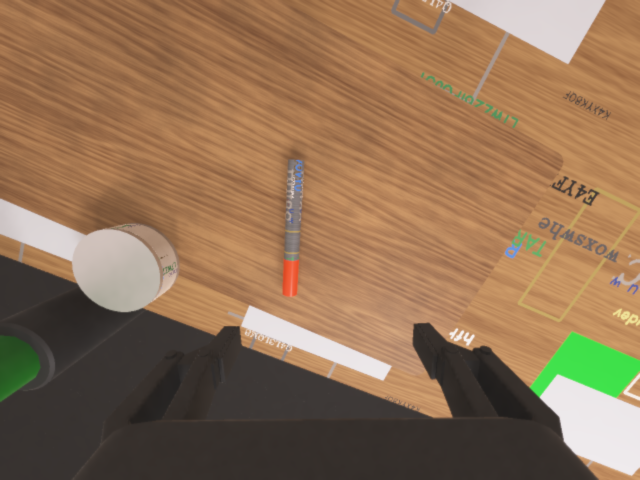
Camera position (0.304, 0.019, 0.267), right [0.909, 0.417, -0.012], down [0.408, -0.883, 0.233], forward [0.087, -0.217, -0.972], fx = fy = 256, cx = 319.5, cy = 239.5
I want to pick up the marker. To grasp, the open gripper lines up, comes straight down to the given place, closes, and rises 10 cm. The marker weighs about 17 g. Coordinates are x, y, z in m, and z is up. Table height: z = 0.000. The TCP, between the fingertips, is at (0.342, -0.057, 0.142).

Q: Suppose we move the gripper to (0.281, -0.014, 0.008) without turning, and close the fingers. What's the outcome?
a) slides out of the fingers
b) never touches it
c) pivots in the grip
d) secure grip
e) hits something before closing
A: d

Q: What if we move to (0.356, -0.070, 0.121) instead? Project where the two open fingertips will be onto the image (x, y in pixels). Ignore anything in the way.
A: (264, 340) and (411, 338)

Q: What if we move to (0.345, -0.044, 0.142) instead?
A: (255, 318) and (430, 315)
